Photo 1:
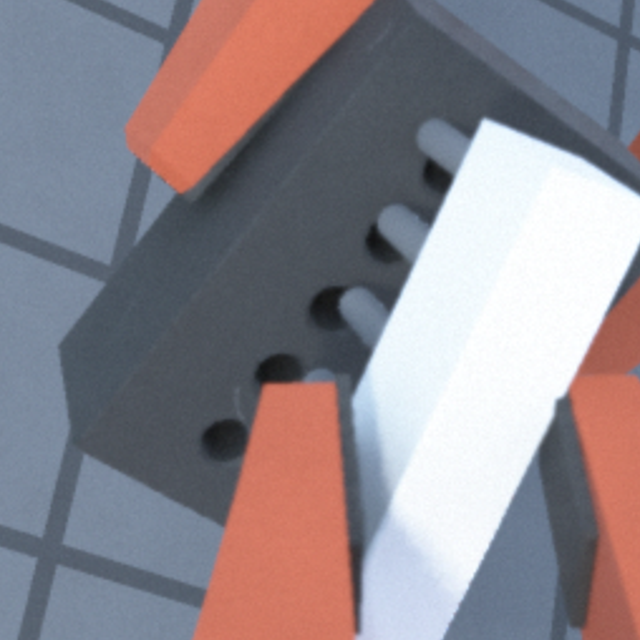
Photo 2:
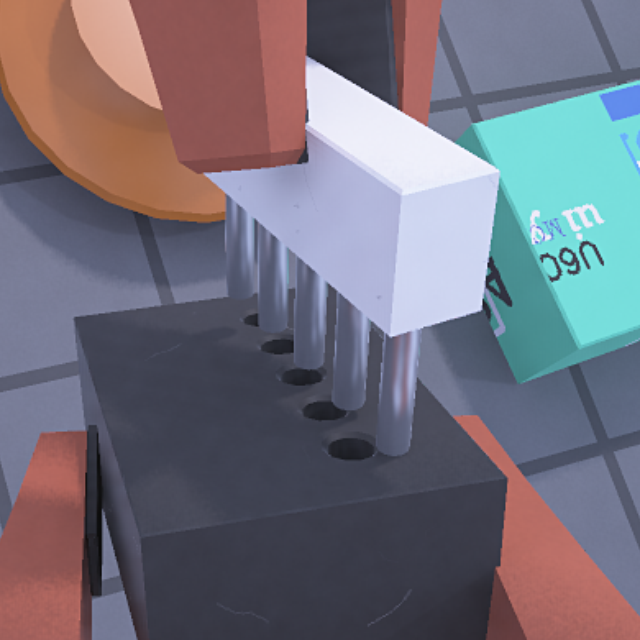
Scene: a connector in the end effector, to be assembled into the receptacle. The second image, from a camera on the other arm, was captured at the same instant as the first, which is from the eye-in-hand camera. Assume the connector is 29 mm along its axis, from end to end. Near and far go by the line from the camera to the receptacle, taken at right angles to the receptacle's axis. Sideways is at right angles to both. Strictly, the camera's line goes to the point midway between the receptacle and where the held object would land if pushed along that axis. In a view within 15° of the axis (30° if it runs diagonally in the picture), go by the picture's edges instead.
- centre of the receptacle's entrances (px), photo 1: [335, 311]
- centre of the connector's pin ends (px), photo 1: [356, 304]
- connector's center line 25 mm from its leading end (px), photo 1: [461, 423]
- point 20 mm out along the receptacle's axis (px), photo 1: [389, 428]
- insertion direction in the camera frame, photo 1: [-0.21, -0.46, 0.86]
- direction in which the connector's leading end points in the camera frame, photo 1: [-0.30, -0.36, 0.88]
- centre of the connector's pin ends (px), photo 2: [308, 361]
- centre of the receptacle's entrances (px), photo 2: [301, 373]
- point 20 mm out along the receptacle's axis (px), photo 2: [300, 194]
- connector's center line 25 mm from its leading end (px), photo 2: [316, 135]
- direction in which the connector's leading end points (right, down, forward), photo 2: [0.04, 0.82, 0.57]
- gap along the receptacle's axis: 0.003 m
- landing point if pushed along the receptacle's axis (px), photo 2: [308, 382]
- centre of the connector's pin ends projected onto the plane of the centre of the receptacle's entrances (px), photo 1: [350, 291]

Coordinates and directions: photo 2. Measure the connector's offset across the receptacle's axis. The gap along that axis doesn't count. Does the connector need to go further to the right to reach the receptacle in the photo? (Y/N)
N

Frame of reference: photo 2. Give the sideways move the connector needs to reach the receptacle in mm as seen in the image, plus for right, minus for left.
-1 mm

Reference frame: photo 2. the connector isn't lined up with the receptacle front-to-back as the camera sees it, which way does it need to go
back, away from the camera

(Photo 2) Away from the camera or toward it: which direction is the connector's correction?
Away from the camera.

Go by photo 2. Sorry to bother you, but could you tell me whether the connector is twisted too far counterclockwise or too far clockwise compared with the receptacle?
Counterclockwise

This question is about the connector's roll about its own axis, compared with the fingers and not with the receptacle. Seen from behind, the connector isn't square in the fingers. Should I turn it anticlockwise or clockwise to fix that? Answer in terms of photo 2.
anticlockwise

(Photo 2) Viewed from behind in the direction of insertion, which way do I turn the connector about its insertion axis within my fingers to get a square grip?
Anticlockwise

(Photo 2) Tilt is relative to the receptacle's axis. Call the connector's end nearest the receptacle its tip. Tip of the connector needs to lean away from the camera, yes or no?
No

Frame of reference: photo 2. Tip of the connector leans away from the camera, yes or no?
Yes

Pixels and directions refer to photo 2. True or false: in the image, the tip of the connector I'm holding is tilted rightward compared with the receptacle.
False

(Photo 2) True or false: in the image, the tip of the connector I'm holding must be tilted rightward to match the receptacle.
True

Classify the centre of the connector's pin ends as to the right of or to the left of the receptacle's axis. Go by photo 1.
right

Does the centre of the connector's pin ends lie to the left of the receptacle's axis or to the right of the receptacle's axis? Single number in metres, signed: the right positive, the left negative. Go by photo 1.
0.002
